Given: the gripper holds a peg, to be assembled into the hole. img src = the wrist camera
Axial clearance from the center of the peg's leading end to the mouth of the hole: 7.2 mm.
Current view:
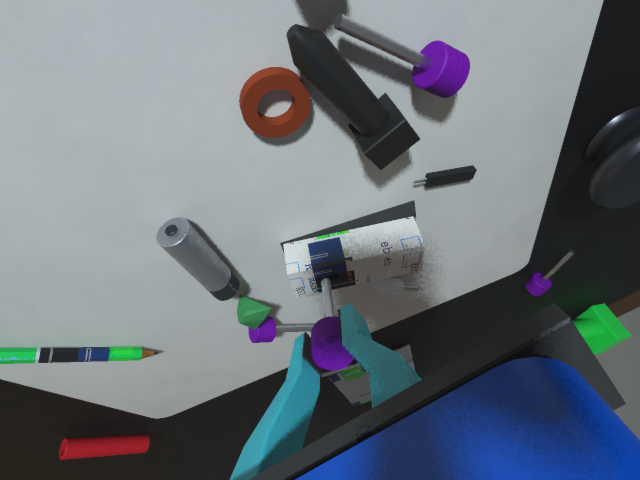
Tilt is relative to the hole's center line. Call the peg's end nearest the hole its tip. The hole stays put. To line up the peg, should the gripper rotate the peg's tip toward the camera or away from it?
Rotate the tip 28° toward the camera.
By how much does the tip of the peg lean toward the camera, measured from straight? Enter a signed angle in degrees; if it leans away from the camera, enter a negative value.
-28°
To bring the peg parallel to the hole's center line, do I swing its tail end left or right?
right
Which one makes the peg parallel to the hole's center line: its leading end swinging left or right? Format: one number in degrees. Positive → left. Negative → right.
2
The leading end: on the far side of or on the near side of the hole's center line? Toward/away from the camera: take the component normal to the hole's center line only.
near side
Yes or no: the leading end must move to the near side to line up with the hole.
no
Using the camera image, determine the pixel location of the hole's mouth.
(334, 276)
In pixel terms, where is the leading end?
(325, 282)
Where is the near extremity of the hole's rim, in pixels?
(333, 274)
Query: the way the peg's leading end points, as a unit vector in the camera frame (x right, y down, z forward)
[-0.04, -0.42, 0.91]
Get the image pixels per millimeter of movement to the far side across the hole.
1.1
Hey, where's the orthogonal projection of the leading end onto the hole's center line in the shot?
(336, 289)
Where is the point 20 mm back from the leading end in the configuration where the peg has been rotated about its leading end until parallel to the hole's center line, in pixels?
(334, 322)
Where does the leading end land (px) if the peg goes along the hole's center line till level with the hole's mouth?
(323, 269)
